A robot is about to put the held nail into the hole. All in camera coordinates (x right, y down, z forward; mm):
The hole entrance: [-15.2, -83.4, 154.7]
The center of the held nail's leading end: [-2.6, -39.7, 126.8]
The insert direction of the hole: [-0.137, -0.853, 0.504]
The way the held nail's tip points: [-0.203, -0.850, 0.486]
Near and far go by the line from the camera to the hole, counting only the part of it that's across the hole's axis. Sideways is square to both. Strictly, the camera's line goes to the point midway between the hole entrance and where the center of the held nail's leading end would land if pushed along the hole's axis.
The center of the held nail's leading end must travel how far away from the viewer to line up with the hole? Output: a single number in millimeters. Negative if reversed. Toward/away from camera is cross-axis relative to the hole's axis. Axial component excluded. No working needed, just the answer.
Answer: 1.4
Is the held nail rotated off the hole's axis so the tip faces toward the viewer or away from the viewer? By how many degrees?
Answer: 1 degree toward
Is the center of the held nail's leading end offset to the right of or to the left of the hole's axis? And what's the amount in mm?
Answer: 5.5 mm right
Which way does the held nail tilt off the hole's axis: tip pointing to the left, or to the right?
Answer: left
